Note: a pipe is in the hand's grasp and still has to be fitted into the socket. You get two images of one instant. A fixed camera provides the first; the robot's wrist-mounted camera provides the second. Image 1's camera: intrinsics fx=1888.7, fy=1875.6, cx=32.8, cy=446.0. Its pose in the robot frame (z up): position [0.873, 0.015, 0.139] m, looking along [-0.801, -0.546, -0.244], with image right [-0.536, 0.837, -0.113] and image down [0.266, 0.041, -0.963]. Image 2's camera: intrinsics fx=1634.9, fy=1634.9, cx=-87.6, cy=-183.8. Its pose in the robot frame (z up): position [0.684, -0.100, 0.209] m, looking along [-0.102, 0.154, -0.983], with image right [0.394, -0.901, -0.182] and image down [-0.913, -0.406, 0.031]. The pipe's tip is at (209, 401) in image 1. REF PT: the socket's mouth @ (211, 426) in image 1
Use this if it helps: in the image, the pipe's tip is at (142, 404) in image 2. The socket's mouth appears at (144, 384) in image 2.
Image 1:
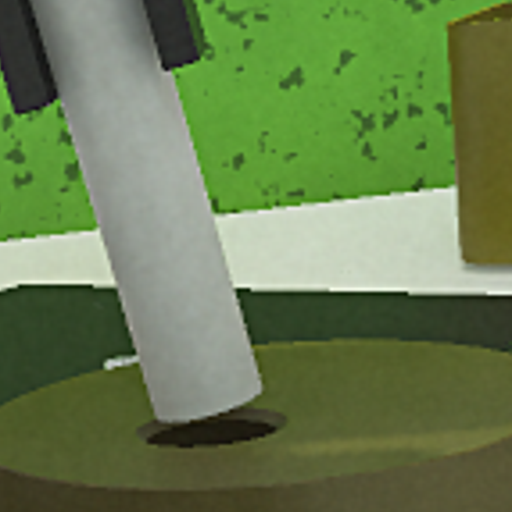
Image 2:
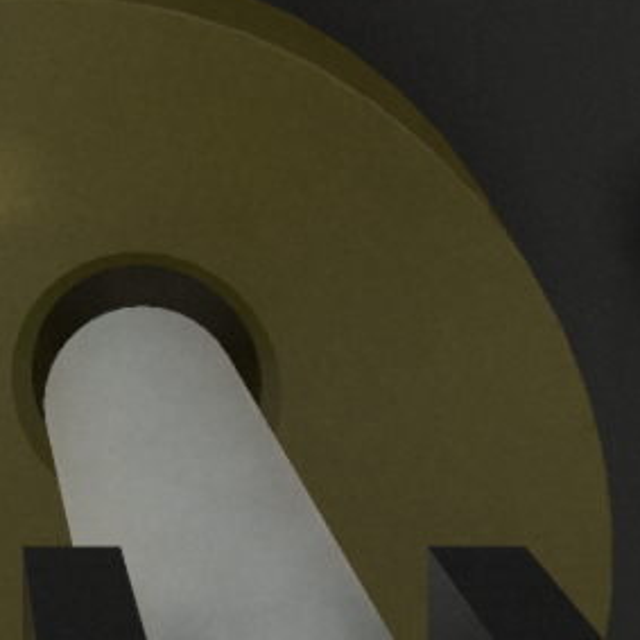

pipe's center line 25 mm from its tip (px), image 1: (162, 242)
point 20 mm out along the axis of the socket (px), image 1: (198, 294)
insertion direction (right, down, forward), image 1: [0.11, 0.96, 0.24]
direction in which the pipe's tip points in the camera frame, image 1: [0.29, 0.93, 0.24]
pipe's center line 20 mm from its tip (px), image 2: (182, 506)
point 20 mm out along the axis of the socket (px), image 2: (132, 486)
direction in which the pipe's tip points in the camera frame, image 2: [0.00, 0.00, 1.00]
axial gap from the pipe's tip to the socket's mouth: 4 mm
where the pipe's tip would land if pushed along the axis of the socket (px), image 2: (144, 387)
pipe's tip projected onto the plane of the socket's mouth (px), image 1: (211, 426)
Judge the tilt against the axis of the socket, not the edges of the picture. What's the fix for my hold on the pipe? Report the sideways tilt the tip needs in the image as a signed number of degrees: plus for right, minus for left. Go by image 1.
-11°
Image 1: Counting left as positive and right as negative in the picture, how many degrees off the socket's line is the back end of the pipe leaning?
11°
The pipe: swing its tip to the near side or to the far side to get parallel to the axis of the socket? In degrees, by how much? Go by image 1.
1° to the near side
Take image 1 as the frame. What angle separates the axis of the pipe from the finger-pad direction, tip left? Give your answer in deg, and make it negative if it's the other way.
0
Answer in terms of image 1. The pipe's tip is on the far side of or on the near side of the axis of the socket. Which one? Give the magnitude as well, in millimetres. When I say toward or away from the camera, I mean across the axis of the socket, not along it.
0 mm
